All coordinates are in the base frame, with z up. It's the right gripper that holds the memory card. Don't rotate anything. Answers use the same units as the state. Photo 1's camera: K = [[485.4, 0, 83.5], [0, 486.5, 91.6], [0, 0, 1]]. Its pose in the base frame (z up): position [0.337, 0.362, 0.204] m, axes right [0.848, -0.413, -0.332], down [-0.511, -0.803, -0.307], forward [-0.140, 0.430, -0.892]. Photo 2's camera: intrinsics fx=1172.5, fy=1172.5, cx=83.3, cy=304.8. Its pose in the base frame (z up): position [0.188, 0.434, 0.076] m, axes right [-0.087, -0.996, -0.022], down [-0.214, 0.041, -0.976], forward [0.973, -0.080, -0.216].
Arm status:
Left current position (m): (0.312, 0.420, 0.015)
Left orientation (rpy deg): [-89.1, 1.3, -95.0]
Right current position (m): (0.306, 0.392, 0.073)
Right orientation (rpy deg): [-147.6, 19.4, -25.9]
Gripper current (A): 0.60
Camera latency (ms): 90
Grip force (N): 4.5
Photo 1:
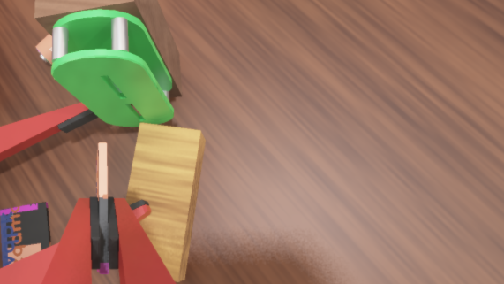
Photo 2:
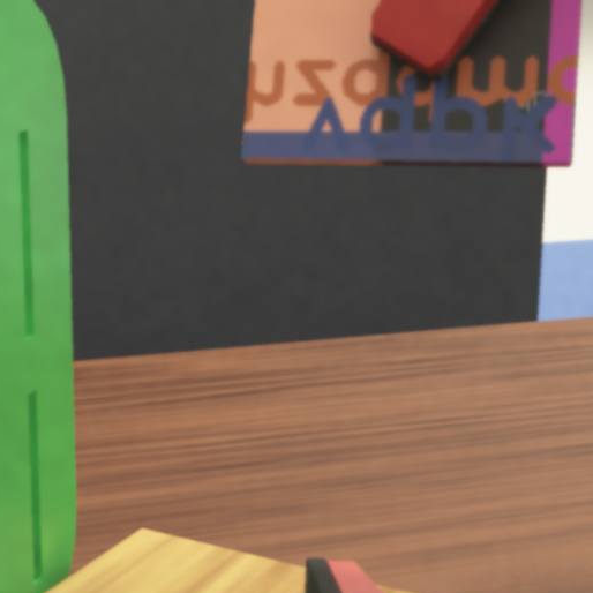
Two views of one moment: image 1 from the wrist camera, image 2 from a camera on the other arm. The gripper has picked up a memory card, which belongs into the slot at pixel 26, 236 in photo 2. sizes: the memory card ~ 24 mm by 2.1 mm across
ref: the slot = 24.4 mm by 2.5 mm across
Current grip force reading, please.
4.5 N
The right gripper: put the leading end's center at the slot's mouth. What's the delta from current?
(0.010, 0.024, -0.021)
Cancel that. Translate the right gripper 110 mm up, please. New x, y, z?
(0.306, 0.392, 0.183)
